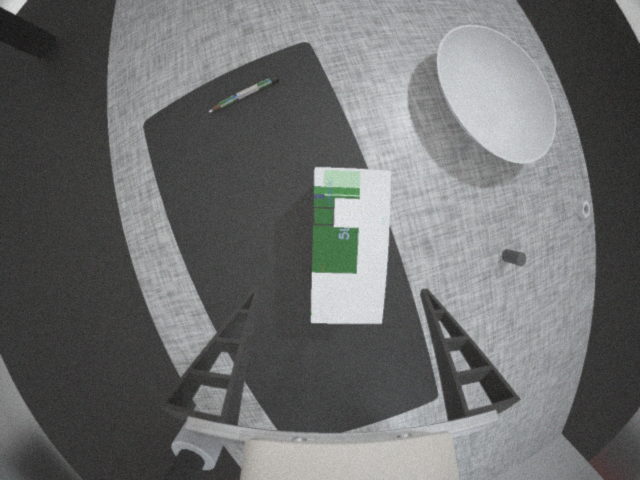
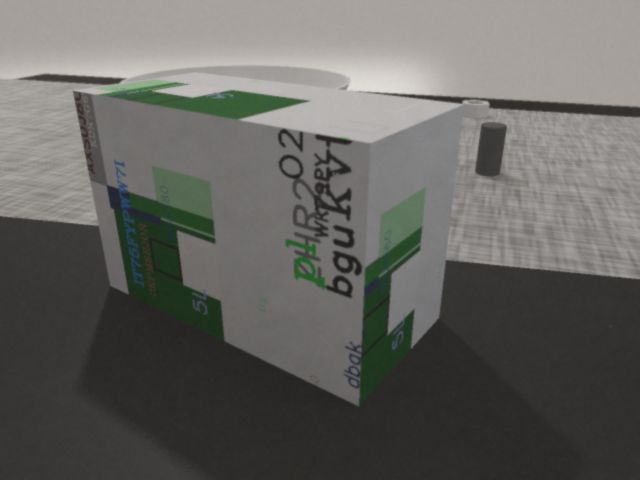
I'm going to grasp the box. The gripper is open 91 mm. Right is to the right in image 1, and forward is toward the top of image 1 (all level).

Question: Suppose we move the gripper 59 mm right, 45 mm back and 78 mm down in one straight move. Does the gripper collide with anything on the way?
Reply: Yes.

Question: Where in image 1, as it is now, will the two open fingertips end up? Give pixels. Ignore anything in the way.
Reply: (351, 313) and (445, 309)

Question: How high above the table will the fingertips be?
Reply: 77 mm
